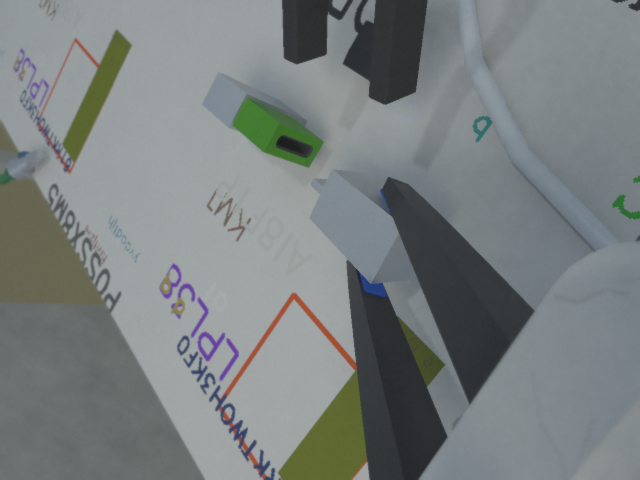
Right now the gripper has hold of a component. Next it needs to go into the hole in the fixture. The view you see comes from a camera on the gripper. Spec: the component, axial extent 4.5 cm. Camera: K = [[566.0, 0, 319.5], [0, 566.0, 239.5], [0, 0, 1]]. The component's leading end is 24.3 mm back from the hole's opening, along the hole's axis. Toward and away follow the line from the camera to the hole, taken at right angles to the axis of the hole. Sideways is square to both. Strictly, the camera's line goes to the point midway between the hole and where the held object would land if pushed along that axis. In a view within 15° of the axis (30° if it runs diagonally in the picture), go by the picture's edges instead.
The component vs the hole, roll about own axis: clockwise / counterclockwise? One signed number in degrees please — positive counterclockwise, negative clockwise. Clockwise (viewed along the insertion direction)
10
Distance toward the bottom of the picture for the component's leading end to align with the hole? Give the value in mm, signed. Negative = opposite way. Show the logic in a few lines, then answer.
Tip at (328, 183), hole at (295, 146)
Gap along the axis ≈ 24.3 mm
Pushed straight in, it lands at (290, 152)
Its miss has a component of 6.9 px toward the bottom of the picture
Scale that way ≈ 2.53 px/mm
Offset = 6.9 / 2.53 = 2.7 mm
Answer: -2.7
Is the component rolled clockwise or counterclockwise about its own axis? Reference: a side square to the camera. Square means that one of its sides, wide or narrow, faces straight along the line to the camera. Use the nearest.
counterclockwise
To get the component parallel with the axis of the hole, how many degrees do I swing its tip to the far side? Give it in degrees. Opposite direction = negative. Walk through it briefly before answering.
If it were straight, the component would be seen about 53° from end-on
It's seen about 52° from end-on
Its tail end leans 53 - 52 = 1° to the near side, so its tip points to the far side
Answer: -1
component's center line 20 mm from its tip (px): (362, 212)
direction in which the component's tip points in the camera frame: [-0.59, -0.57, 0.57]
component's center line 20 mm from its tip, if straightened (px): (363, 212)
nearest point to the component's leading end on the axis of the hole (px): (333, 177)
